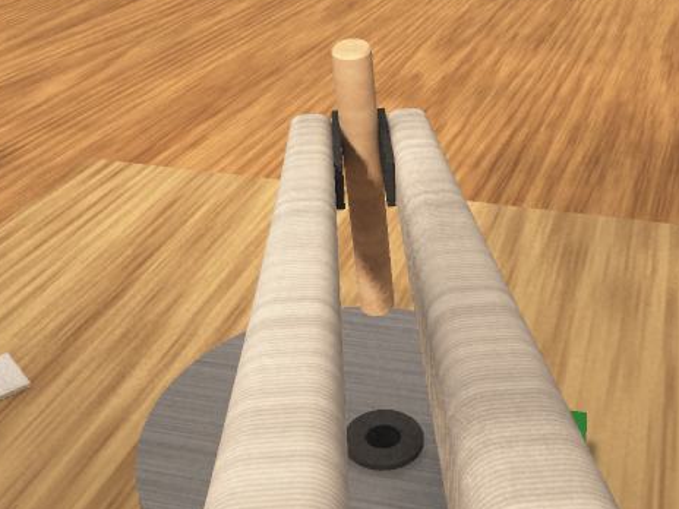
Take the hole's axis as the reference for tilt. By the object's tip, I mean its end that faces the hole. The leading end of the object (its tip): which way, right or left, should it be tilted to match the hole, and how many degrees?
Left, 2°

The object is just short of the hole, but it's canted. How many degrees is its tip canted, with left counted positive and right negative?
-2°

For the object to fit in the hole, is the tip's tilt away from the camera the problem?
Yes

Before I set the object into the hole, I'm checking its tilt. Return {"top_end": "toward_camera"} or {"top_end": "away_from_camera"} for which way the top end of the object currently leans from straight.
{"top_end": "toward_camera"}

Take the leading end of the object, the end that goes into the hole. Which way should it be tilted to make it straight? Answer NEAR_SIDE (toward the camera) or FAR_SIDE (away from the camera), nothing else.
NEAR_SIDE

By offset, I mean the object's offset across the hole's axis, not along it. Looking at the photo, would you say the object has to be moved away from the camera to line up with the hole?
Yes

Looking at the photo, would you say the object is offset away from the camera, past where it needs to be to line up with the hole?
No

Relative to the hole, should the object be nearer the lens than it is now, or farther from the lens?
Farther
